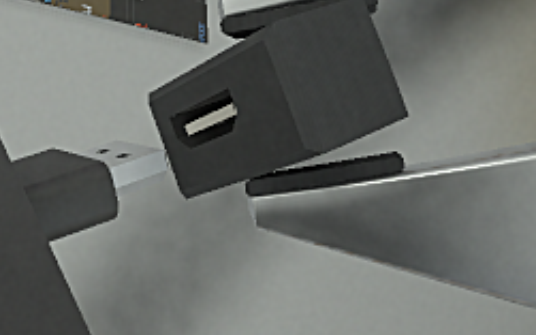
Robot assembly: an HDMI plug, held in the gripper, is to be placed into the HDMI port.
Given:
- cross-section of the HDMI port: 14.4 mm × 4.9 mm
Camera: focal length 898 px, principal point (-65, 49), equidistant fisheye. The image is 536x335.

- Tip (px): (144, 159)
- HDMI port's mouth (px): (204, 122)
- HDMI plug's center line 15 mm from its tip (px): (43, 194)
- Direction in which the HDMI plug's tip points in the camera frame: [0.94, -0.26, 0.23]
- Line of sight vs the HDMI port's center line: 56 degrees
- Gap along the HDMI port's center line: 2.2 mm
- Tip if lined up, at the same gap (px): (190, 126)
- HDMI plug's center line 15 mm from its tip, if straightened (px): (48, 192)
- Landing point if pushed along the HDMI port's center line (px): (157, 155)

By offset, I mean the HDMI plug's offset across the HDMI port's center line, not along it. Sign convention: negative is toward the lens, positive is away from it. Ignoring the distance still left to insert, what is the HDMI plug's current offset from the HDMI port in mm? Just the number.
13.3

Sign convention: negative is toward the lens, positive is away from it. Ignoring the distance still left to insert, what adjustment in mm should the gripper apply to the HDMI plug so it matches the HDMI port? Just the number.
-13.3

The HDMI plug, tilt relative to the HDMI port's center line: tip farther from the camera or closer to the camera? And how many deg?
Closer, 6 degrees

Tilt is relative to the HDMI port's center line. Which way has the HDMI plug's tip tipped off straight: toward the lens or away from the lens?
Toward the lens, by 6°.

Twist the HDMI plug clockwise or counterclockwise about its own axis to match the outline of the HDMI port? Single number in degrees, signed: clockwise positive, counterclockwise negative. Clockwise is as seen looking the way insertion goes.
-16

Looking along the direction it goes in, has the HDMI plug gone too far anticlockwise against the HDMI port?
No

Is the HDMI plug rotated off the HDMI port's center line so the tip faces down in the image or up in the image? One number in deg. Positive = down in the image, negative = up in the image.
0
